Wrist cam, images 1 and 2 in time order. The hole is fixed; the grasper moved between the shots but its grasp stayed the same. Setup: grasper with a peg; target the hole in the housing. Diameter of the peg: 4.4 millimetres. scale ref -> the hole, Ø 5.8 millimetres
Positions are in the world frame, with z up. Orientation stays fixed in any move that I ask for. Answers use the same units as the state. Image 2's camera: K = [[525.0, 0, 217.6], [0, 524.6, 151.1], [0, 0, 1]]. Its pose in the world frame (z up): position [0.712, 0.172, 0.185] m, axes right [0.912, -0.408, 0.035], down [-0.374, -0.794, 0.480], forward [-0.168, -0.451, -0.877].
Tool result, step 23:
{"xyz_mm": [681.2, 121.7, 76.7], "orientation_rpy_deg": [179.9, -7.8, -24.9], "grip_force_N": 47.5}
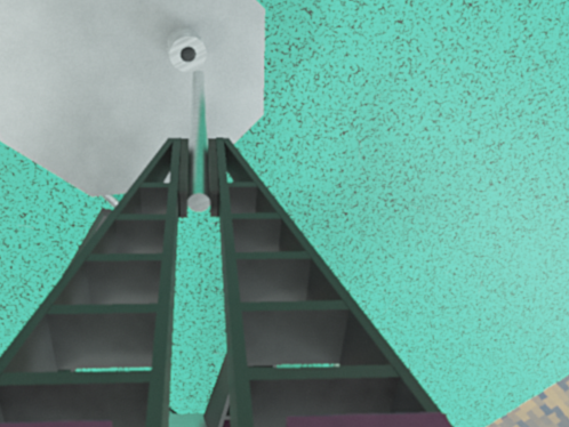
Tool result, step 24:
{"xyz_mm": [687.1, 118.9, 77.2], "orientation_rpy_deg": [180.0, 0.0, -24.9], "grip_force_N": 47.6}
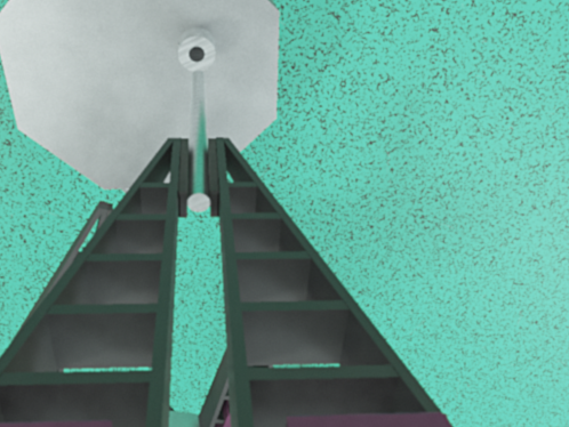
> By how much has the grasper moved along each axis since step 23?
[5.9, -2.8, 0.5]

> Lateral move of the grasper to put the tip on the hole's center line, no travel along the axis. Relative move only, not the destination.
[-0.4, 0.2, 0.0]

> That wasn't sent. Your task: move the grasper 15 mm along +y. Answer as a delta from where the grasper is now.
[0.0, 15.0, 0.0]
